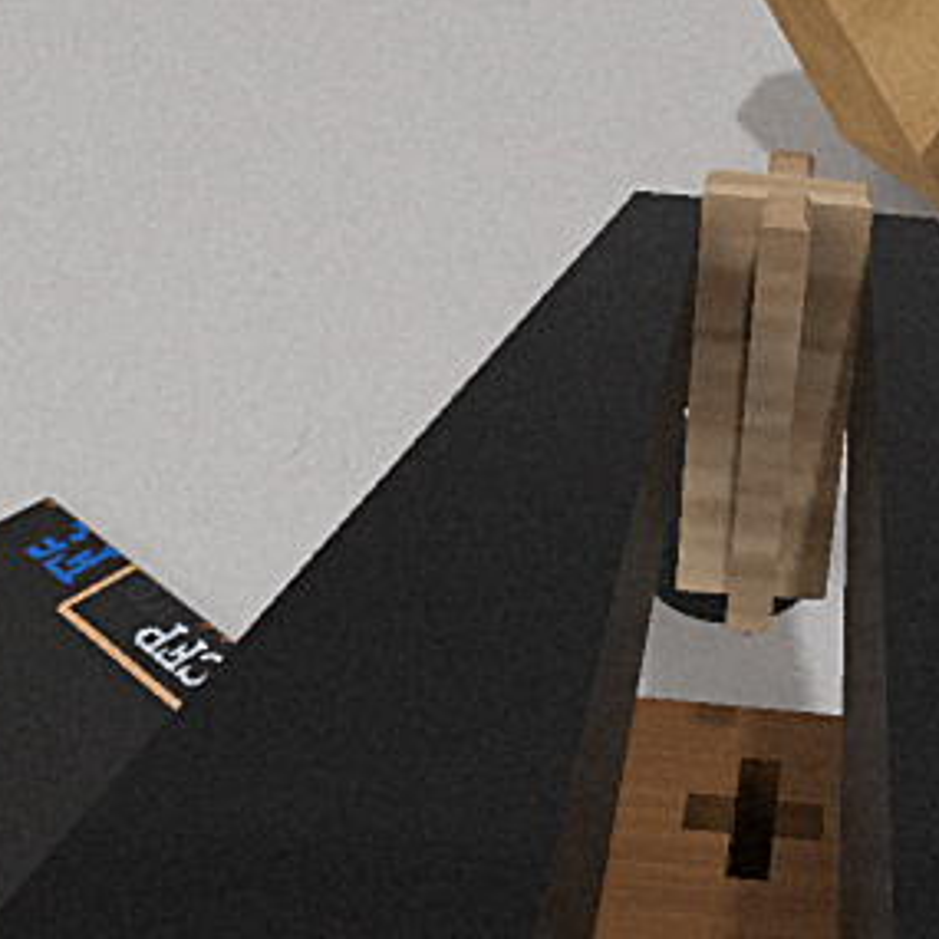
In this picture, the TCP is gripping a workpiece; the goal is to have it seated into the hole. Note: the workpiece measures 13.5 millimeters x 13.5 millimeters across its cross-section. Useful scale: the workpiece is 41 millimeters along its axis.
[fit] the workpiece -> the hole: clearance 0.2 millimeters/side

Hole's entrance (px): x=754, y=816
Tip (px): x=752, y=585
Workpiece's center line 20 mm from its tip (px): x=769, y=403
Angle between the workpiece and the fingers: 90 deg
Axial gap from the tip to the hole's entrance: 28.2 mm
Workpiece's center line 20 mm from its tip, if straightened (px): x=767, y=410
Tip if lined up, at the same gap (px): x=775, y=605
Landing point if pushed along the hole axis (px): x=733, y=796
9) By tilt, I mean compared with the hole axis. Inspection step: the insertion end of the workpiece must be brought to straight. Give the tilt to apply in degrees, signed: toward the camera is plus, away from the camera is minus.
-3°
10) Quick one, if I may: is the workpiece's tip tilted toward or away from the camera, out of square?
Toward
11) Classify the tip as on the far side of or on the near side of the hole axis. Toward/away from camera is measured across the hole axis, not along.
Far side
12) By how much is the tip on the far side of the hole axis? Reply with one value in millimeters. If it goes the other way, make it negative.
2.2
